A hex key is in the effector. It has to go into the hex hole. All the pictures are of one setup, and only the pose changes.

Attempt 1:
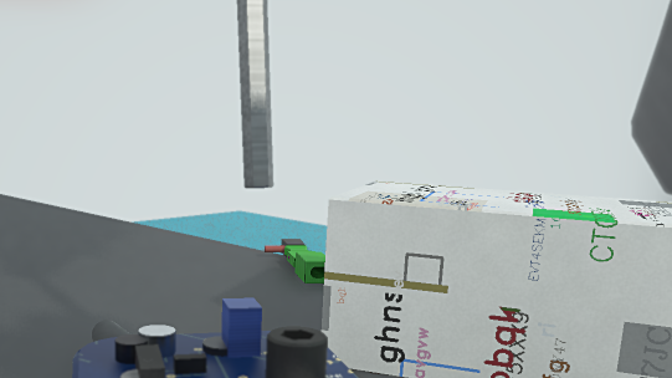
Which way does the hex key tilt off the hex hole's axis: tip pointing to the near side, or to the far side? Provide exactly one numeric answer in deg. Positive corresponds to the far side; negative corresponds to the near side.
-5.6
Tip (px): (259, 188)
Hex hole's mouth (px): (297, 334)
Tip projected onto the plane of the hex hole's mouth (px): (255, 297)
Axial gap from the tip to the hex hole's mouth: 20.1 mm

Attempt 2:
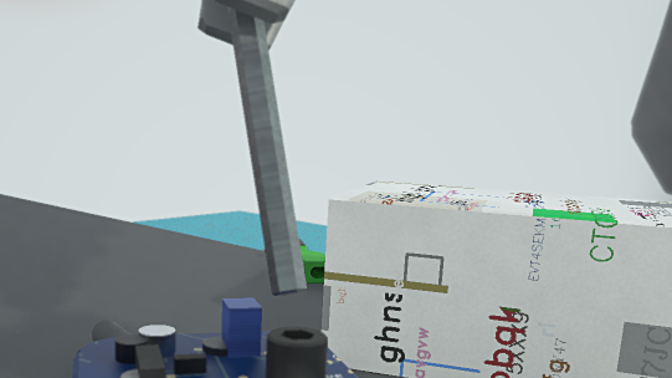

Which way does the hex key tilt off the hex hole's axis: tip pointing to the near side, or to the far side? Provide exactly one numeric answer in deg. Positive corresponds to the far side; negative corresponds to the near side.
-18.4
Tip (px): (289, 293)
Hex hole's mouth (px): (297, 334)
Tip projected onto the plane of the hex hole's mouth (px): (287, 337)
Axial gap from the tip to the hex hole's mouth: 6.9 mm
